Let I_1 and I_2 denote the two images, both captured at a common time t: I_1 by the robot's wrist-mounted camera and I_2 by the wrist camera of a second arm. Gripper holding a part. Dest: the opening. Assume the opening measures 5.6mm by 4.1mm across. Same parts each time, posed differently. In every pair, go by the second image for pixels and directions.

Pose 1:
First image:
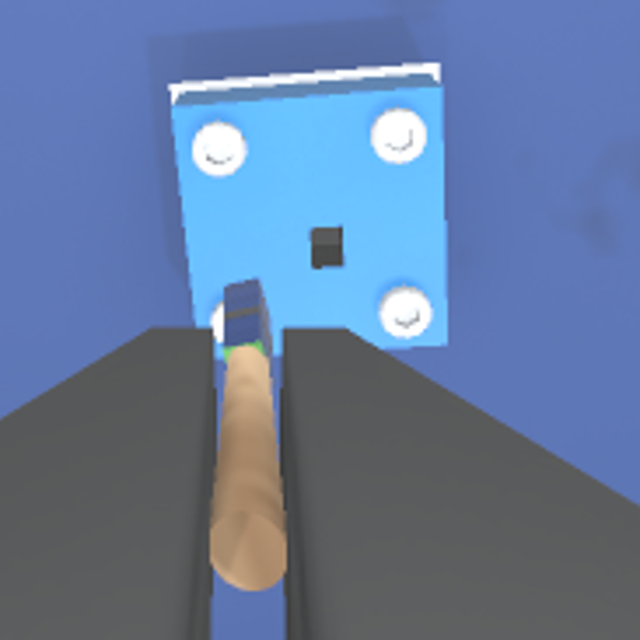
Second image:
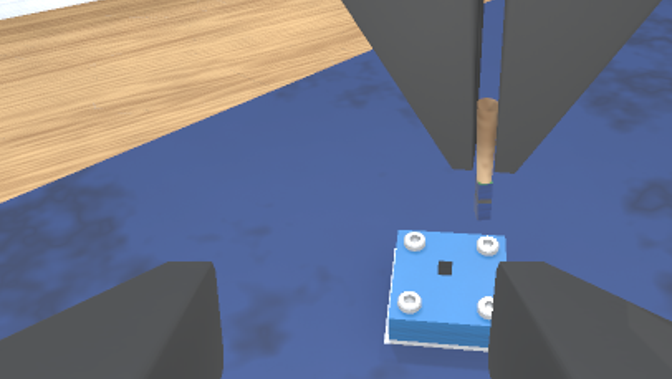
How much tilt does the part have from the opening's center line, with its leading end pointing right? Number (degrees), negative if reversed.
1.9

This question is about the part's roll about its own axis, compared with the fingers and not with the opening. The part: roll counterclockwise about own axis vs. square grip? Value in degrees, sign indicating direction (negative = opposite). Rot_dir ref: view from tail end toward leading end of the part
14.1

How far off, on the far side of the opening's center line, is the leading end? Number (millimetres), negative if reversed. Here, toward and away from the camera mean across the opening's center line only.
-5.1

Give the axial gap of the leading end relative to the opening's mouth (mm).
27.7 mm

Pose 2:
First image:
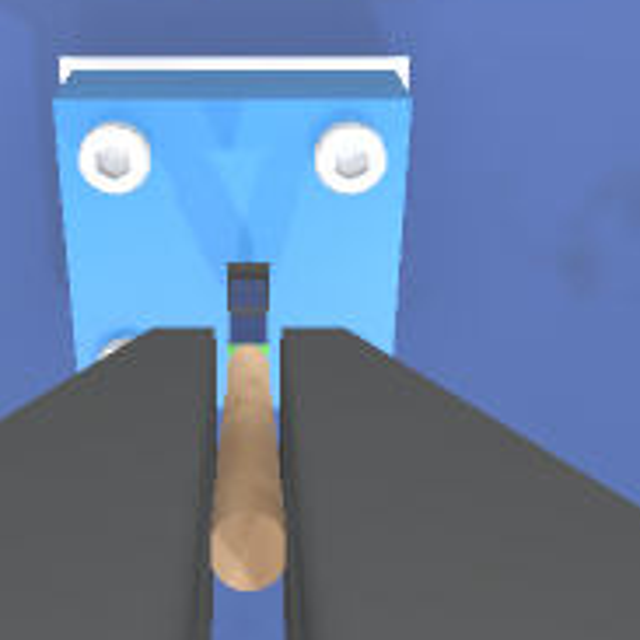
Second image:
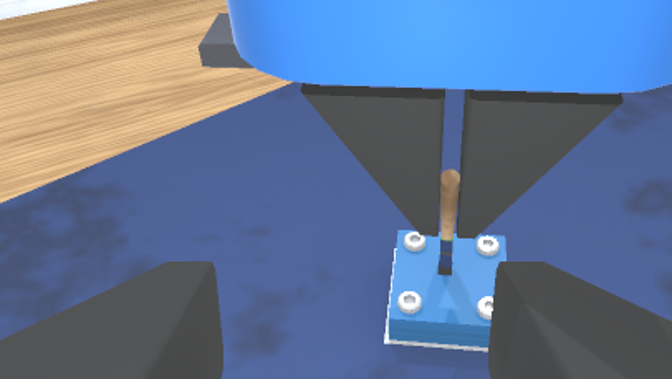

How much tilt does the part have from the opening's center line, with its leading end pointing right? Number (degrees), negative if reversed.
0.0

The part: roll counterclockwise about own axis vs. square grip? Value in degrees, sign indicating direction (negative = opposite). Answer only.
0.0

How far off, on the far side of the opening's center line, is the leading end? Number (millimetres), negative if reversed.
0.0

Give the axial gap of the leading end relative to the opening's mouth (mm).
2.8 mm

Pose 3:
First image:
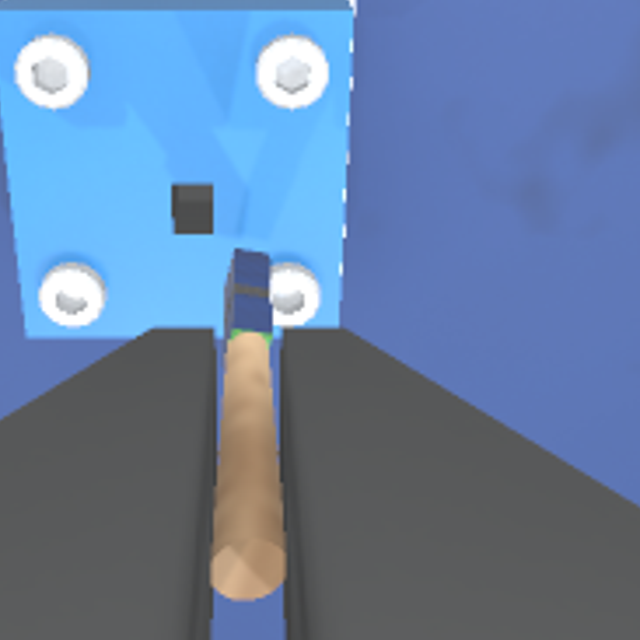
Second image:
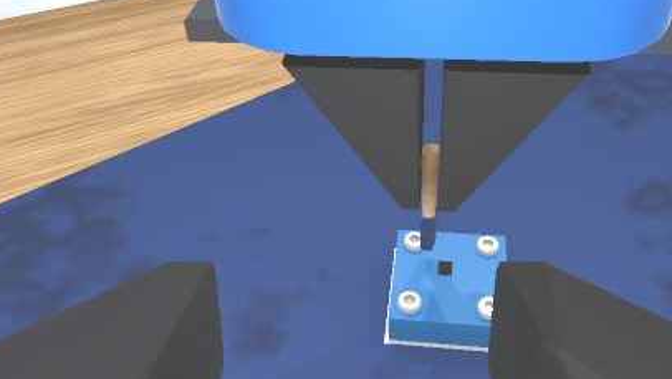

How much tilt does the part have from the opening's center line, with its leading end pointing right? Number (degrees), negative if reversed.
0.3

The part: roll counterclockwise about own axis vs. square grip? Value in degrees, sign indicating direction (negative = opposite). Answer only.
-12.1

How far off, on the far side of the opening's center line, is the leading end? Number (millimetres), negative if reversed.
4.3

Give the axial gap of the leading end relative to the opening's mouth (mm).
4.6 mm

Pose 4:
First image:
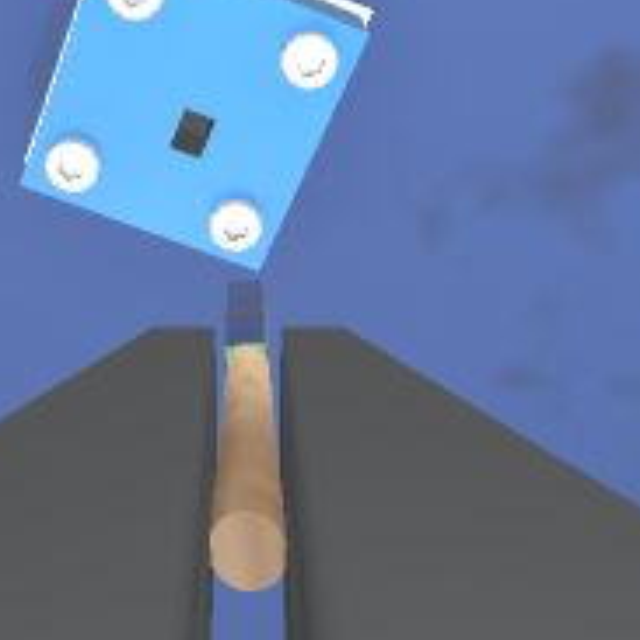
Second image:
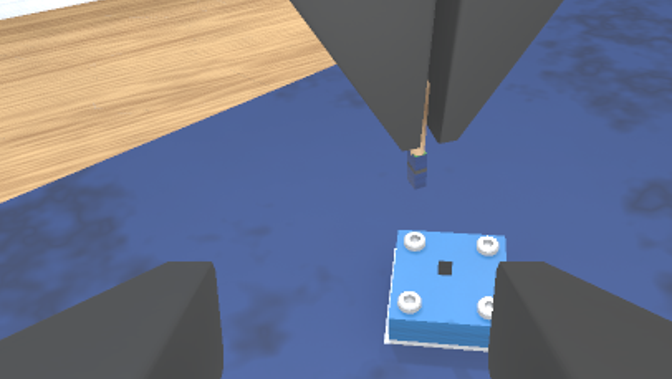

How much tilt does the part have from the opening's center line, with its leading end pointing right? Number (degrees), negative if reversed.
0.0

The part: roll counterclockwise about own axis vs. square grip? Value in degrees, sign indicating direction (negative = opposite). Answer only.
6.9

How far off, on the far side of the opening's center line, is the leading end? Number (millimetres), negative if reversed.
3.8

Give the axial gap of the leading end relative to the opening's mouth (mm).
29.5 mm

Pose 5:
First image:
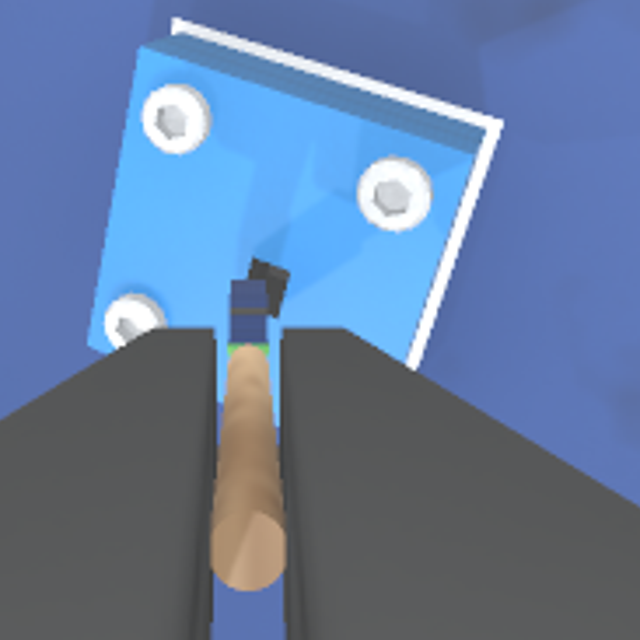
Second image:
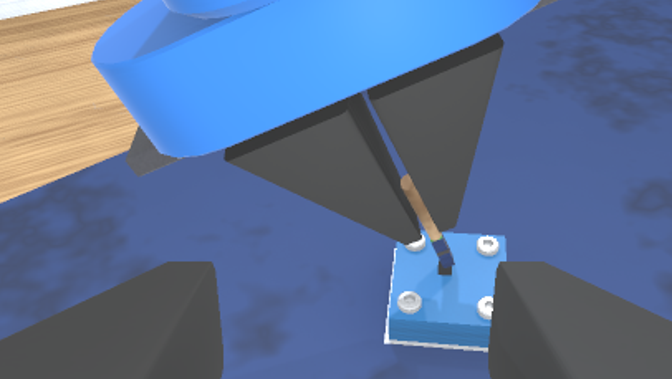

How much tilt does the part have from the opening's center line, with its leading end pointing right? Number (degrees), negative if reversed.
21.0

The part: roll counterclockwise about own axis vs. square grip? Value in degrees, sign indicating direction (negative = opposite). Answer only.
0.0

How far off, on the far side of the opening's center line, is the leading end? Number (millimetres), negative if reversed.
0.8

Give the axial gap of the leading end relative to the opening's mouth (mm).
2.3 mm
